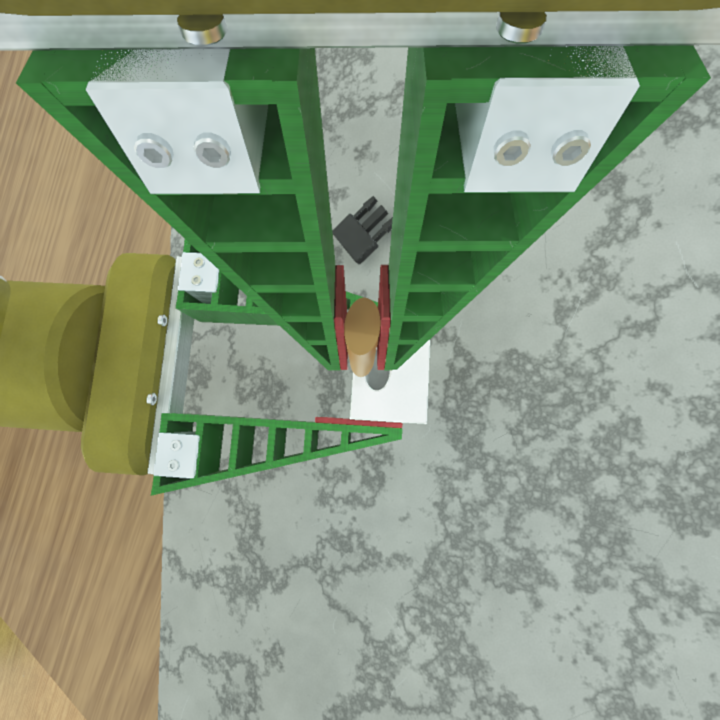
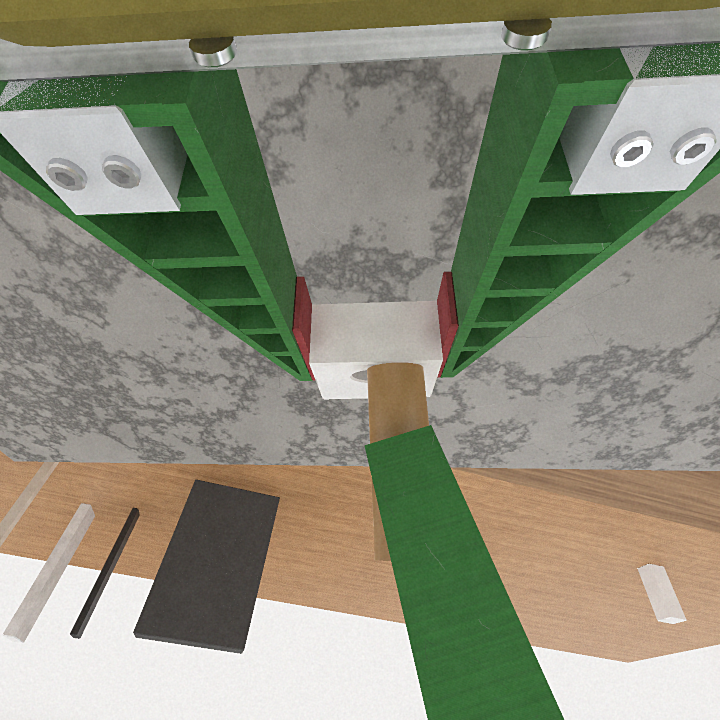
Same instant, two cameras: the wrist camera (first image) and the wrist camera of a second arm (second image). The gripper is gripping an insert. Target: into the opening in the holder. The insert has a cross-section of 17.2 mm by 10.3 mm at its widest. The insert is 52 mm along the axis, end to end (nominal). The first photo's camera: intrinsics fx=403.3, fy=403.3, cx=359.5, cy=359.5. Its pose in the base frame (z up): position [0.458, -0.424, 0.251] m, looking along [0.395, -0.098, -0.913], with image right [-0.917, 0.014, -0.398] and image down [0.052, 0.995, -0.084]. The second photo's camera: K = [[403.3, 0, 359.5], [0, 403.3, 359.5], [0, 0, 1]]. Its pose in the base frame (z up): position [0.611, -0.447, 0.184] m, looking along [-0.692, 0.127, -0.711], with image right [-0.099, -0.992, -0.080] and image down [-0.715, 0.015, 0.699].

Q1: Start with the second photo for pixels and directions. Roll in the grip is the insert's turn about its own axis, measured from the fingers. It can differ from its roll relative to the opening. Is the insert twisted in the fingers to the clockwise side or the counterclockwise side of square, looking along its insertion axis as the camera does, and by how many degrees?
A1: the clockwise side, 6 degrees
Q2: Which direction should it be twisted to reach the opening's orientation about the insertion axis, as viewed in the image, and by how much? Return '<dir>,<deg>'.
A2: counterclockwise,3
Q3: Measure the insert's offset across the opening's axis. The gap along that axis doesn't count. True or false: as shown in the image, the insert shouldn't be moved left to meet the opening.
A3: False
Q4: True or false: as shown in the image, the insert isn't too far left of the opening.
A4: True
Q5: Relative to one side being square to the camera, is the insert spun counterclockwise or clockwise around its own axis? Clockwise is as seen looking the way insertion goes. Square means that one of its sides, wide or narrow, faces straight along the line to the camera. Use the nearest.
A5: clockwise
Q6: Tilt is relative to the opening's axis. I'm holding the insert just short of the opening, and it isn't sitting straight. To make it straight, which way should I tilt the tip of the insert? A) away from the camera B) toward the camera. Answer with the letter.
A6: A
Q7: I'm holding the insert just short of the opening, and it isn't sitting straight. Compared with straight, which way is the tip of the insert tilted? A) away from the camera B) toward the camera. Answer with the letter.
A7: B
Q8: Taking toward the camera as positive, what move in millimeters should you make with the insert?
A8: -6.4 mm
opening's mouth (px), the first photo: (377, 369)
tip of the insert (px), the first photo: (362, 356)
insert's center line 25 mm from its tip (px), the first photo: (362, 344)
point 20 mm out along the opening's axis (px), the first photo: (377, 362)
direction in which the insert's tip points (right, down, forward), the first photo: [0.01, 0.16, 0.99]
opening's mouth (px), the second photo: (379, 376)
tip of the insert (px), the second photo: (395, 368)
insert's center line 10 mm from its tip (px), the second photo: (397, 400)
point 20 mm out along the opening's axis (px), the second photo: (380, 438)
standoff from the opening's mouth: 0.4 mm
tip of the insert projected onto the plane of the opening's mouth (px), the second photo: (395, 367)
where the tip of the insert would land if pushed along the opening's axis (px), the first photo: (362, 356)
